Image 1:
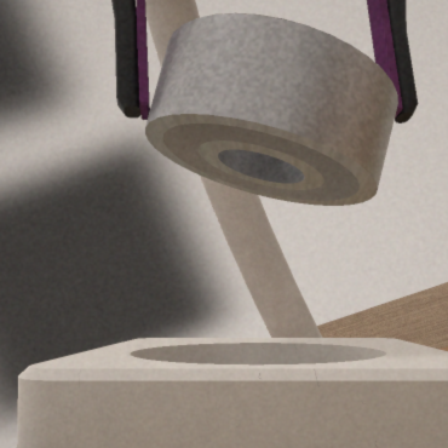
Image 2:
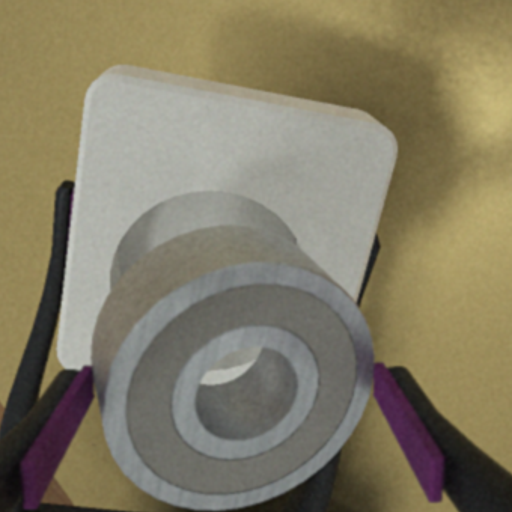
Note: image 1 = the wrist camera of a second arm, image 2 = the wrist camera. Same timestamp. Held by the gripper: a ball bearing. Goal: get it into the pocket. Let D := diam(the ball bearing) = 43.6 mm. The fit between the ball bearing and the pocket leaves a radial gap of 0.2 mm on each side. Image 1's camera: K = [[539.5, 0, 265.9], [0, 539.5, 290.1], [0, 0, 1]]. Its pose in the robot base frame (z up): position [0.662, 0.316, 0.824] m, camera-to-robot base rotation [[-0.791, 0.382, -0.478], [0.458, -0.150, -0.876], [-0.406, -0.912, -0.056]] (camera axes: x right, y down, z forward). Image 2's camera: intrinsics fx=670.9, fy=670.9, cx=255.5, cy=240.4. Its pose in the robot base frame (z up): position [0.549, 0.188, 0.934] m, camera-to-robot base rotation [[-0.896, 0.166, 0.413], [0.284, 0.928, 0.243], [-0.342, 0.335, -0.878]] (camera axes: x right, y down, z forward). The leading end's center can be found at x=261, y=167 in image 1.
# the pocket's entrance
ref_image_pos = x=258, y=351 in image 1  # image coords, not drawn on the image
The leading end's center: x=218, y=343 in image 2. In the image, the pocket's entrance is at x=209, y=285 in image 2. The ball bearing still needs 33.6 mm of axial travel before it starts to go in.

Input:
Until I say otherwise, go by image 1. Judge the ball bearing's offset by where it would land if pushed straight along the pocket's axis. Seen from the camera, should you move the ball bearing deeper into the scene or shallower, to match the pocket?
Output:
Shallower
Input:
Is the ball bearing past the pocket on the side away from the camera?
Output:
Yes
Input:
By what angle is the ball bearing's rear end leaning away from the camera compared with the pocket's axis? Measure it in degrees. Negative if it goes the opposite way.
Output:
2
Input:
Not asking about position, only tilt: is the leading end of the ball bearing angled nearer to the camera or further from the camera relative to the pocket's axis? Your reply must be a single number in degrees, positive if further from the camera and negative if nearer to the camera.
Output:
-2
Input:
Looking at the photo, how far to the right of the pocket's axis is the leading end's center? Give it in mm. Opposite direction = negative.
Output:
0.4
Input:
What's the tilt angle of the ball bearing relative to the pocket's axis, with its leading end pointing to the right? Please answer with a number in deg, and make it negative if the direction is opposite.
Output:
-14
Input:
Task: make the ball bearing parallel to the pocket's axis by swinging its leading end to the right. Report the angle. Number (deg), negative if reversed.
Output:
14
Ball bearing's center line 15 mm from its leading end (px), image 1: x=280, y=91
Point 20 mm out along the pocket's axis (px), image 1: x=258, y=237
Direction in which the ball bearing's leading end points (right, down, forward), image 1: [-0.24, 0.97, -0.07]
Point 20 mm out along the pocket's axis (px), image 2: x=211, y=328
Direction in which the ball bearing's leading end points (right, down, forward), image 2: [-0.32, -0.35, 0.88]
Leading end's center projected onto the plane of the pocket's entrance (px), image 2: x=214, y=267
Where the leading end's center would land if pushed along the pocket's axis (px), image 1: x=261, y=349
